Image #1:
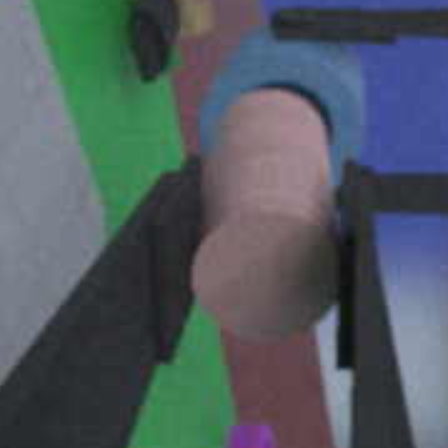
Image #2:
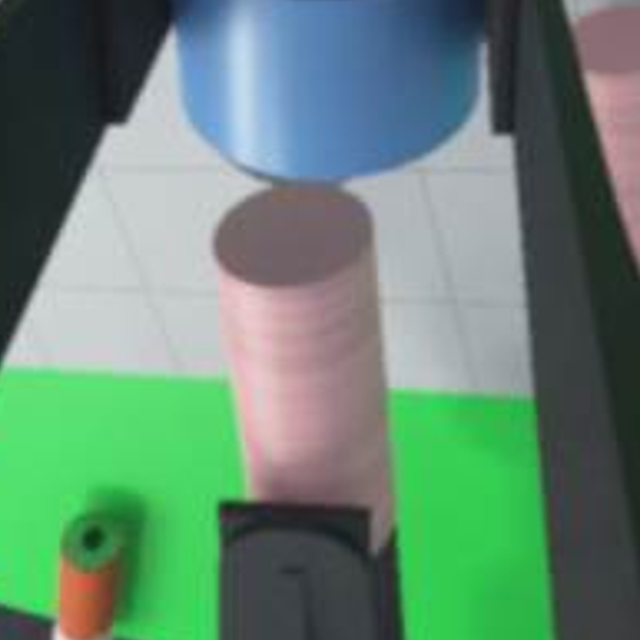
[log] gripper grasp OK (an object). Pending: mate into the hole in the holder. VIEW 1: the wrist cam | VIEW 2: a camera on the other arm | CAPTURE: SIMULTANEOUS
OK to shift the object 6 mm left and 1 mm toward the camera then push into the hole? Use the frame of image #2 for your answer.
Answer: Not yet. That move goes the wrong way. Swing the object's rear end 4° left and 6° away from the camera, pivoting on its tip. Shift the object 6 mm right and 1 mm toward the camera. Then slide it straight in.
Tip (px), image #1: (271, 142)
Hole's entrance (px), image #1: (281, 130)
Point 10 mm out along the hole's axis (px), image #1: (277, 144)
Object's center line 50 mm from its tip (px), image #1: (268, 272)
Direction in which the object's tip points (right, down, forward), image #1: [-0.08, -0.41, 0.91]
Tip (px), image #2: (293, 232)
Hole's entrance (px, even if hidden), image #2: (332, 78)
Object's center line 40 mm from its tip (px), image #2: (319, 452)
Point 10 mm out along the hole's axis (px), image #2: (333, 140)
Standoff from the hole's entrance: 26 mm
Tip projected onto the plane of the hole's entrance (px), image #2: (286, 76)
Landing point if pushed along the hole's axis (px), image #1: (282, 106)
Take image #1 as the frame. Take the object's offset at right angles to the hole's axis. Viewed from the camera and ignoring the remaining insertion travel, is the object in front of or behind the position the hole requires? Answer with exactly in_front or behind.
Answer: in_front
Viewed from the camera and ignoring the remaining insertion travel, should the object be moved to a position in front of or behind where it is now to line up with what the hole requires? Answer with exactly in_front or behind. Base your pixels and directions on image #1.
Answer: behind
